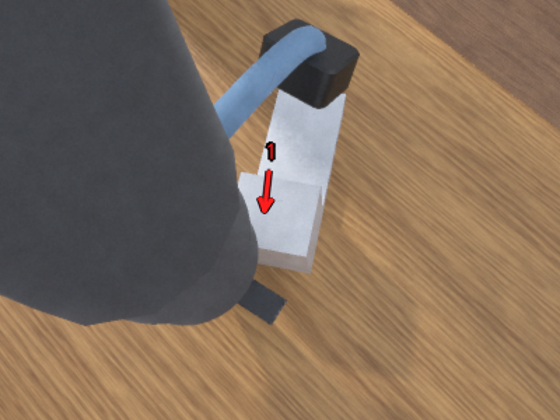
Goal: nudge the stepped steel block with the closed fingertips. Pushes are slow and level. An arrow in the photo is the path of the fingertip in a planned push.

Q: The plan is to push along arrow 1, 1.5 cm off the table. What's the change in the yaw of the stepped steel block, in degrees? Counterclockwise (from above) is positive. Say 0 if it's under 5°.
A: 9
